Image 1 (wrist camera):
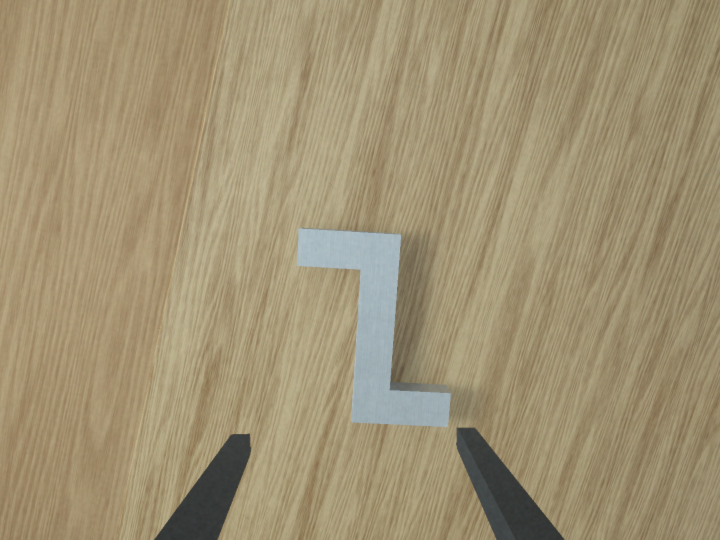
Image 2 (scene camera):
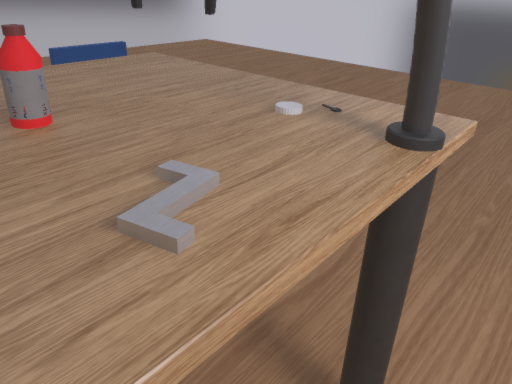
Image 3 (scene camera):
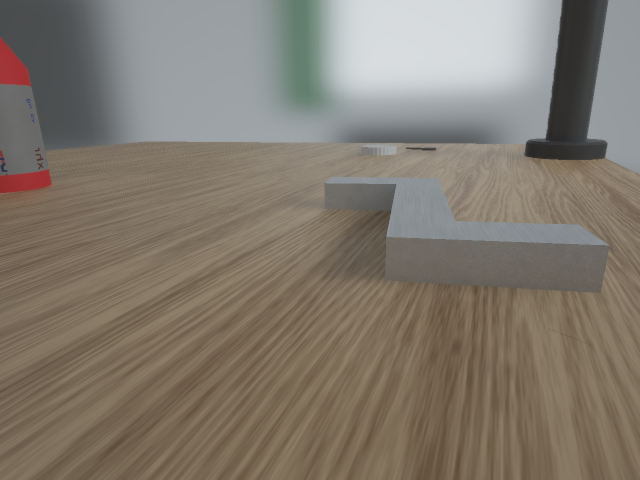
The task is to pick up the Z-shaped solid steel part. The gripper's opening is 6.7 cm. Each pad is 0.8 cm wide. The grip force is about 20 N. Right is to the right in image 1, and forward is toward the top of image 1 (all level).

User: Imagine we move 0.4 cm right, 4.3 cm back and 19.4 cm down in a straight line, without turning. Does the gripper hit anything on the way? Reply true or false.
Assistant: false
